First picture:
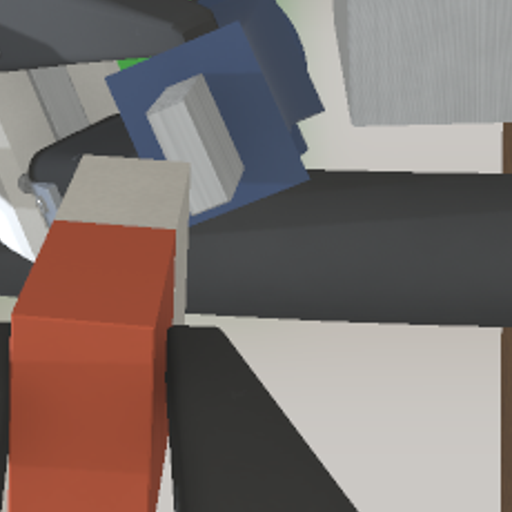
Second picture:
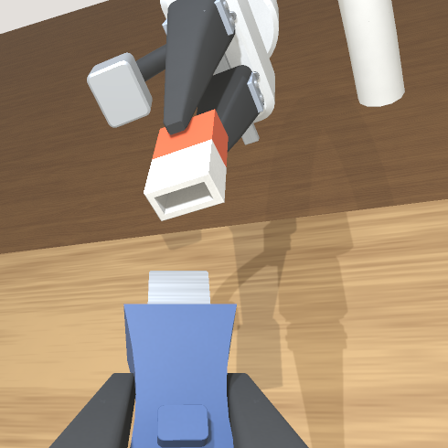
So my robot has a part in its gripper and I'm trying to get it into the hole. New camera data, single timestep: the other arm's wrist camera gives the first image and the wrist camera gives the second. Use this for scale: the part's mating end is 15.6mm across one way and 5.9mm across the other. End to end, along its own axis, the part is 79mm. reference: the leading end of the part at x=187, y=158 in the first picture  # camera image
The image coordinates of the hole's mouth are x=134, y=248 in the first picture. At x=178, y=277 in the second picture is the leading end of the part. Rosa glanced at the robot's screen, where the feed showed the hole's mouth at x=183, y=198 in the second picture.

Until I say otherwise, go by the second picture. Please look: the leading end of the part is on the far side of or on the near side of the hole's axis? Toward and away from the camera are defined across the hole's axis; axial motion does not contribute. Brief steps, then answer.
The second picture: tip at x=178, y=277, hole at x=183, y=198
The first picture: tip at x=187, y=158, hole at x=134, y=248
Let g be the gap along the axis, d the offset away from the second picture's camera, and s the offset to the right in the second picture
s ≈ 1.8 mm
In the second picture it looks 21.1 mm out along the axis: 0.63 g + 0.78 d - 0.01 s = 21.1
In the first picture it looks 3.6 mm across the axis (right is positive): 0.71 d + 0.71 s = 3.6
Solving: g = 29.5 mm, d = 3.3 mm
Answer: Far side
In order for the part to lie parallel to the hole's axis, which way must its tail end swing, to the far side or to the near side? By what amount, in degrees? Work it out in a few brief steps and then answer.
Tip at x=178, y=277
30 mm back along its center line: x=179, y=379
If it were straight, that would be at x=164, y=376
The difference has a component of 1.6 px to the far side
At about 2.54 px/mm, that's 1.6 / 2.54 = 0.6 mm
Its tail end leans asin(0.6 / 30) = 1° that way, so its tip points to the near side
Answer: Near side, 1 degree
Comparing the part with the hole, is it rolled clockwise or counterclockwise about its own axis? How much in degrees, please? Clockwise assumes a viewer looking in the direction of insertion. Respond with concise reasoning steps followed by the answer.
Across its tip, its midline runs from x=150, y=277 to x=205, y=277
Matched to the hole, that would run from x=153, y=285 to x=203, y=269
So it's rolled about 27° clockwise
Answer: Clockwise, 27 degrees
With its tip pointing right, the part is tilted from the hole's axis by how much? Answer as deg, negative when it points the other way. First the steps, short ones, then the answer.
Tip at x=178, y=277
30 mm back along its center line: x=179, y=379
If it were straight, that would be at x=164, y=376
The difference has a component of 15.9 px right
At about 4.46 px/mm, that's 15.9 / 4.46 = 3.6 mm
Its tail end leans asin(3.6 / 30) = 7° that way, so its tip points left
Answer: -7
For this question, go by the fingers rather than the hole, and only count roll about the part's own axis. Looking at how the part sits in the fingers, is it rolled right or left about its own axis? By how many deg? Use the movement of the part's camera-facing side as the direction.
Right, 1 degree
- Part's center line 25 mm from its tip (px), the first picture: x=212, y=116
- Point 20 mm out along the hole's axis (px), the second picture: x=176, y=243
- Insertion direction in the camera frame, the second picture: [0.08, -0.61, 0.79]
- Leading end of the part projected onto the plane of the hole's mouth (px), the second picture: x=188, y=207
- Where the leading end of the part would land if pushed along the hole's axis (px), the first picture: x=166, y=249
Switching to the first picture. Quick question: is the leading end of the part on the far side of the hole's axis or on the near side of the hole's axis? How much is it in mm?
Near side, 0.9 mm
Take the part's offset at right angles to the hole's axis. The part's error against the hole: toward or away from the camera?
Toward
